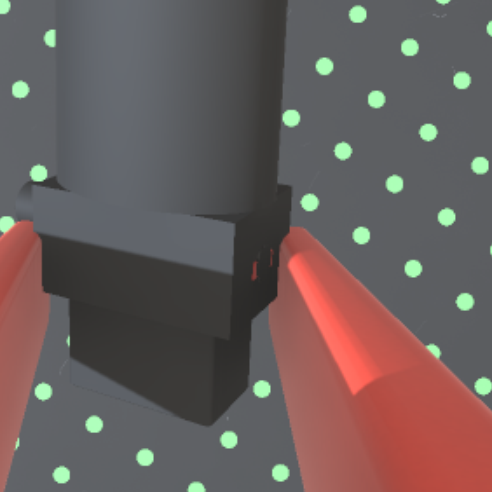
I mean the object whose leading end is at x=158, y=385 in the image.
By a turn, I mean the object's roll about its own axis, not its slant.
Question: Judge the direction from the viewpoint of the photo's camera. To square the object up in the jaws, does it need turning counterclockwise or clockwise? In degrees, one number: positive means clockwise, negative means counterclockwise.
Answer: -29

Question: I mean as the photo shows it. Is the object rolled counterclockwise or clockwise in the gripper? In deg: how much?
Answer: 29° clockwise

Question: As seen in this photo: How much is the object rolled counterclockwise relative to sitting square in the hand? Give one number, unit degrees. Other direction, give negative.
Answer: -29

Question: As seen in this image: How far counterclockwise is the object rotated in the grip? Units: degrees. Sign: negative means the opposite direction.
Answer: -29
